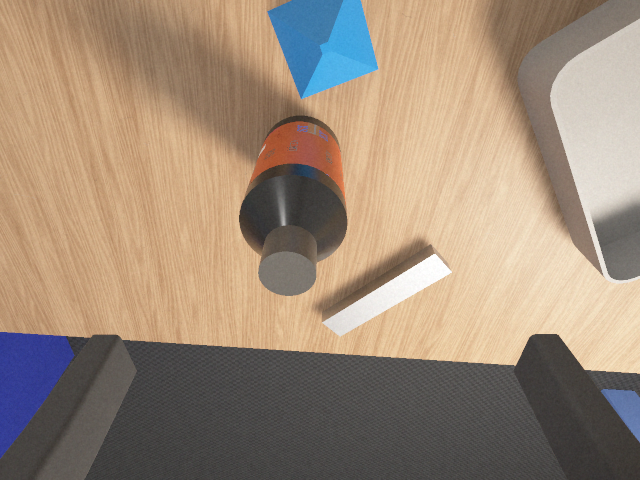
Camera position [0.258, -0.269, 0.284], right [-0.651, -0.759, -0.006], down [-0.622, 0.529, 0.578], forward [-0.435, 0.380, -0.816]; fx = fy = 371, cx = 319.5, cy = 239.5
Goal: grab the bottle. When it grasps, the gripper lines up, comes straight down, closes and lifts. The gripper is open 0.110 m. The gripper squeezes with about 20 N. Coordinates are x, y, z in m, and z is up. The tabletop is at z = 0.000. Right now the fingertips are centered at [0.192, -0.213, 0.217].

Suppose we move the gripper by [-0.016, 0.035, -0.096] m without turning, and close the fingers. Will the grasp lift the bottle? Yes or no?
Yes

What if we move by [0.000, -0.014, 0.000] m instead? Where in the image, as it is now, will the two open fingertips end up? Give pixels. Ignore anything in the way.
[157, 334] and [570, 333]

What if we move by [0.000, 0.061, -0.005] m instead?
[37, 414] and [347, 414]

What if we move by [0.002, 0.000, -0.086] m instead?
[203, 201] and [439, 200]

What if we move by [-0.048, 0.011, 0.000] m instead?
[231, 433] and [548, 434]

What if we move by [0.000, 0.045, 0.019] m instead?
[12, 473] and [395, 474]
